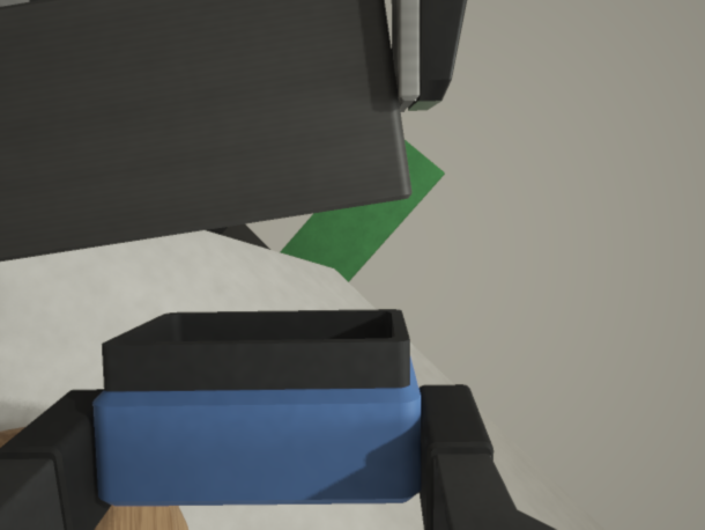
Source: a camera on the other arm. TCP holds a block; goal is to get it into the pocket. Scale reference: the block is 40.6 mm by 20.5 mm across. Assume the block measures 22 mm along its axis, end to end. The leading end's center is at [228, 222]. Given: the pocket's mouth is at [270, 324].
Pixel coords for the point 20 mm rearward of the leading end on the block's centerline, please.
[193, 39]

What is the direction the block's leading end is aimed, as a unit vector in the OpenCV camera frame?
[0.15, 0.98, 0.13]

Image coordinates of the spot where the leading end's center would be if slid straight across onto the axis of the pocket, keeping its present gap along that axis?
[267, 220]

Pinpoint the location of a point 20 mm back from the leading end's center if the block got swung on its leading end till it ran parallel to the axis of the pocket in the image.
[222, 40]

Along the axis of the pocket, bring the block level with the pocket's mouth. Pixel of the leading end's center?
[234, 379]

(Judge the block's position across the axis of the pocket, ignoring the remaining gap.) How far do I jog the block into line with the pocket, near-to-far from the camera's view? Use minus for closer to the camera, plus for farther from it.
+29.4 mm

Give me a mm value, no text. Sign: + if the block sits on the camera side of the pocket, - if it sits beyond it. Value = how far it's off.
29.4

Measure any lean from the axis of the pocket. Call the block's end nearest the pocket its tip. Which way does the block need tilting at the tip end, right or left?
Left

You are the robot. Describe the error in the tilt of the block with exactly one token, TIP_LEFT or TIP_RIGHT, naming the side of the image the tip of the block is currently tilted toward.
TIP_RIGHT

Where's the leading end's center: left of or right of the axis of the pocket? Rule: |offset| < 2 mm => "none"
left

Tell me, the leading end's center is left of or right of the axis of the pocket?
left

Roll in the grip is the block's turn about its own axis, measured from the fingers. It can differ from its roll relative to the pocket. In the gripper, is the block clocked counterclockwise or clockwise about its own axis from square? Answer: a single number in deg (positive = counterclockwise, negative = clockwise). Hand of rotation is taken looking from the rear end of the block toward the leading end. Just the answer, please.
0

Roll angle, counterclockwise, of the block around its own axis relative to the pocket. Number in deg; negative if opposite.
0

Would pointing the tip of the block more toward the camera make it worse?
No

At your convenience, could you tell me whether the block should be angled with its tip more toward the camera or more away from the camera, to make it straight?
Toward
